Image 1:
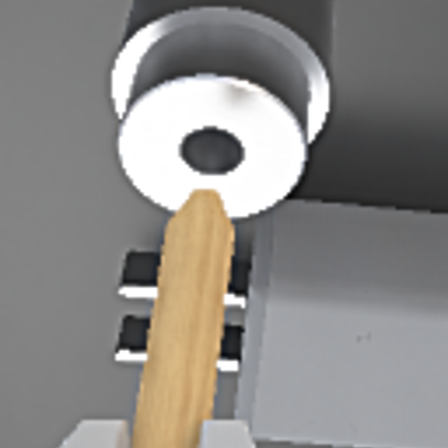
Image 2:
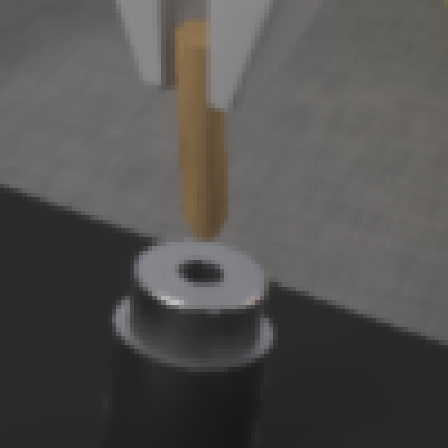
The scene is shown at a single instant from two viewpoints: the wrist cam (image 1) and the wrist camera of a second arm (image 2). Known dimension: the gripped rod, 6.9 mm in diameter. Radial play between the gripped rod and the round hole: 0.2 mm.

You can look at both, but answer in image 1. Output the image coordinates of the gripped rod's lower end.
(205, 195)

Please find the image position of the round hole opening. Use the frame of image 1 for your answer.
(211, 151)

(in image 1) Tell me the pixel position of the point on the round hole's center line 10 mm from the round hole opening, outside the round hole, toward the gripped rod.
(200, 220)

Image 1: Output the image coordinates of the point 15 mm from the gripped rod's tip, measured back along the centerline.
(185, 332)

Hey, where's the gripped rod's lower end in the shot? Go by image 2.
(206, 235)

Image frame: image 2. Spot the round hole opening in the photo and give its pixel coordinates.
(201, 272)

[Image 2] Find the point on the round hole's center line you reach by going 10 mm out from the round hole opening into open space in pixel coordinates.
(208, 214)

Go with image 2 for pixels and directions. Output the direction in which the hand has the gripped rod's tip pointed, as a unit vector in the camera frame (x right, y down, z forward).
[0.07, 0.81, 0.58]

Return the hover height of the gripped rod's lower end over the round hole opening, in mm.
7 mm

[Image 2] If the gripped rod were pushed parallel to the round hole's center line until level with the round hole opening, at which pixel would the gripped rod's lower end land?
(201, 272)

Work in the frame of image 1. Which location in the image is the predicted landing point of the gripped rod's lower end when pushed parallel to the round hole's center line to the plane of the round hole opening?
(212, 151)

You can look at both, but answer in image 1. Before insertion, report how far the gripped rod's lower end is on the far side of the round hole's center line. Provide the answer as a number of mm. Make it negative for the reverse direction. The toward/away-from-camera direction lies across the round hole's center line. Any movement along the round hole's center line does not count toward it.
0

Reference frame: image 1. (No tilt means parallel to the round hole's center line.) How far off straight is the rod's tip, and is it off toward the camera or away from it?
13°, toward the camera

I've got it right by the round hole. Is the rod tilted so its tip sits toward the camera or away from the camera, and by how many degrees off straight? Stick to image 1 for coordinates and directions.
Tip toward the camera, 13°
